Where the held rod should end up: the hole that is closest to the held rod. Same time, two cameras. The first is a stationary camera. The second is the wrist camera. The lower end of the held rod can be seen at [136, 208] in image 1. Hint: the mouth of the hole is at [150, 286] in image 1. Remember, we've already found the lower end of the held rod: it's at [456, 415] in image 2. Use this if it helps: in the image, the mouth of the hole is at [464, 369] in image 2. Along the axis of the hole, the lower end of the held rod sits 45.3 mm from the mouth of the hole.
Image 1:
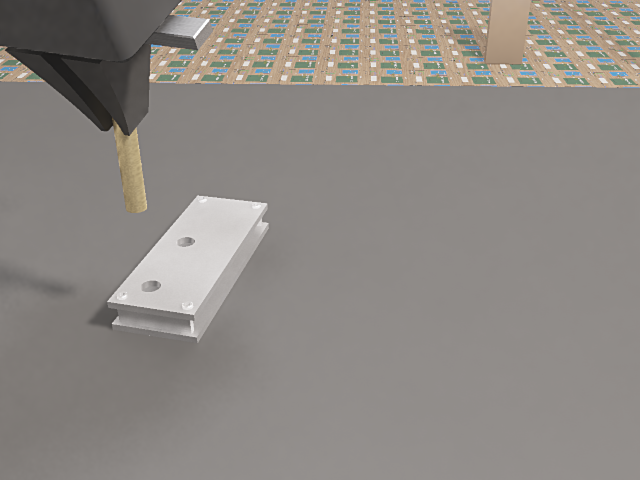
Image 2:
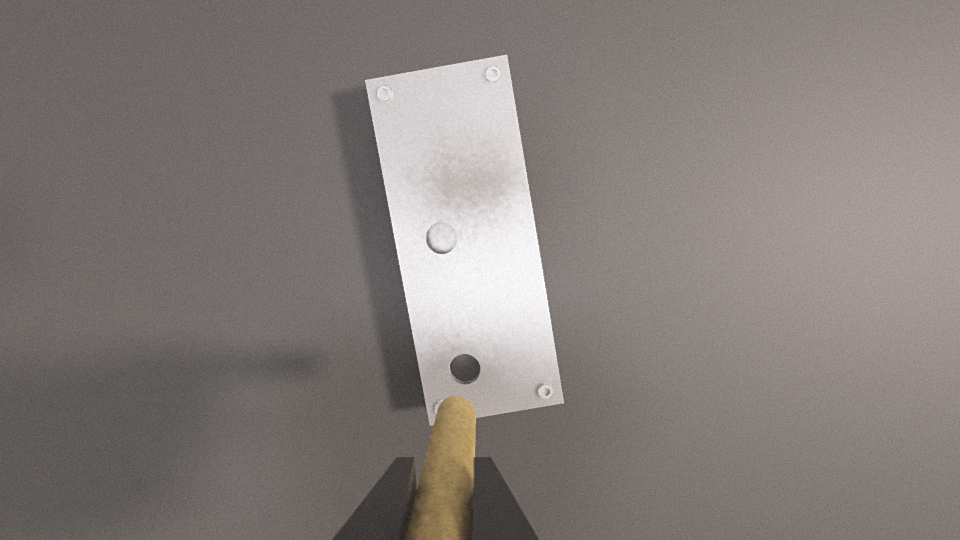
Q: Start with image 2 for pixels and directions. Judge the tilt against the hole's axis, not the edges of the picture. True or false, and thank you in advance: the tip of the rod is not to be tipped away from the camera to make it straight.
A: True

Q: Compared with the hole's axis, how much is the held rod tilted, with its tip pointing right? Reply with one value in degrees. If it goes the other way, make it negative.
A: 0

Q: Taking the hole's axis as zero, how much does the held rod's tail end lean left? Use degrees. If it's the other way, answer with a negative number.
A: 0

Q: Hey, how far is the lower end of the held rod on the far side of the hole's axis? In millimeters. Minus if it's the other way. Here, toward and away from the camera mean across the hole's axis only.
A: 0

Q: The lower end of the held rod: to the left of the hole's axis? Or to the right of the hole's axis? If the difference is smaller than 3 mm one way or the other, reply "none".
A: none
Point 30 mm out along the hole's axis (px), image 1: [142, 236]
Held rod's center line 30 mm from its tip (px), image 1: [128, 150]
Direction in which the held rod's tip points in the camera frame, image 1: [0.00, 0.87, 0.49]
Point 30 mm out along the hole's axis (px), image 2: [462, 397]
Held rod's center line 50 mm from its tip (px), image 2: [442, 514]
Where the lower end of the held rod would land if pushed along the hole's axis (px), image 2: [461, 367]
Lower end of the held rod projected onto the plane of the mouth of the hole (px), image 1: [149, 285]

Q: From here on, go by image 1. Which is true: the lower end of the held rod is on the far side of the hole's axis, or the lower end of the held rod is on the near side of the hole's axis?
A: Far side

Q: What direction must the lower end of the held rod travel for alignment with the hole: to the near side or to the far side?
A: Near side
